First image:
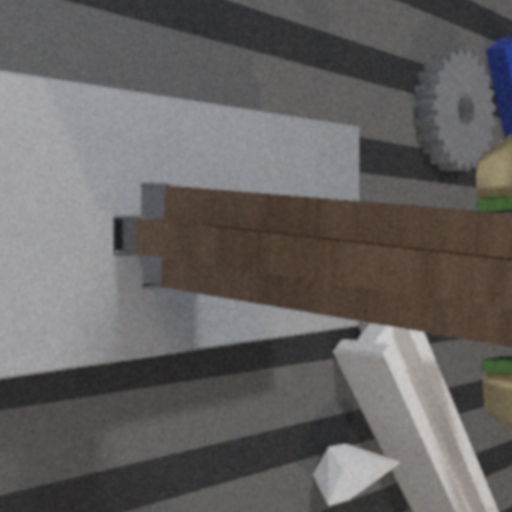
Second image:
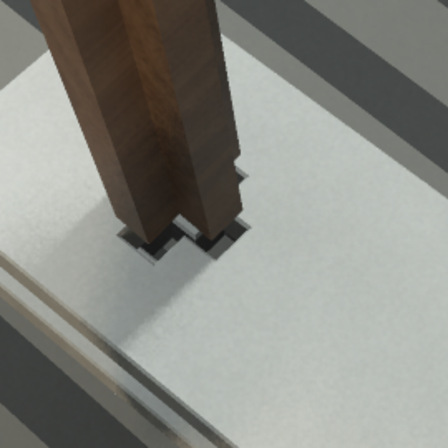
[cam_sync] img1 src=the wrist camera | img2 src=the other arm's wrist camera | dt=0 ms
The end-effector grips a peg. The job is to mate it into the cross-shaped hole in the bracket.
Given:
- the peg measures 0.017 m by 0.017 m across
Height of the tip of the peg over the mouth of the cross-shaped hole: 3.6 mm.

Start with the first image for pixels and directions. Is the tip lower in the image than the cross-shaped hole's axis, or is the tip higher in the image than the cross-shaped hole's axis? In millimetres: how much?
0.0 mm
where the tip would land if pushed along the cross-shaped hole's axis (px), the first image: (157, 235)
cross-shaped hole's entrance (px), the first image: (157, 235)
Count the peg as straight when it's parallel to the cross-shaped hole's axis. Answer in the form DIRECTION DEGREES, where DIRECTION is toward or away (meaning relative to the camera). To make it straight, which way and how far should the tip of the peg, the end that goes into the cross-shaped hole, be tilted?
away 2.5
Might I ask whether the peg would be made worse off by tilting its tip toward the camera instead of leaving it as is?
Yes
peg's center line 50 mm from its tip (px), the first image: (423, 267)
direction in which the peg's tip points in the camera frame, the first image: [-0.85, -0.11, 0.52]
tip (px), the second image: (180, 189)
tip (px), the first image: (171, 236)
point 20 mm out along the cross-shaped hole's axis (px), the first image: (241, 238)
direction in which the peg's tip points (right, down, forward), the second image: [0.00, 0.26, 0.97]
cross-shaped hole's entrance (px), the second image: (183, 205)
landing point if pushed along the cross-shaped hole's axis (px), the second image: (183, 205)
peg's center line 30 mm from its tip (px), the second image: (138, 40)
